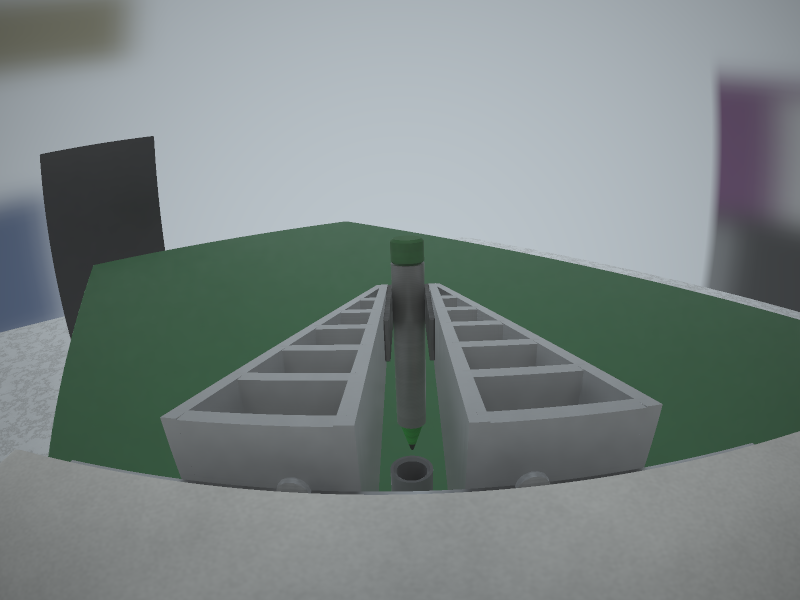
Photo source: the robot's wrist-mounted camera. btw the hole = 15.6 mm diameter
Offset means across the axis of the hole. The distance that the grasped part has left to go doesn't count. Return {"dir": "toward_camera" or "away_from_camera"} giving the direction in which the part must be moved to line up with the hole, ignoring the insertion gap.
{"dir": "away_from_camera"}
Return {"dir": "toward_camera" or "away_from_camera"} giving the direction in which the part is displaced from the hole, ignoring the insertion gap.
{"dir": "toward_camera"}
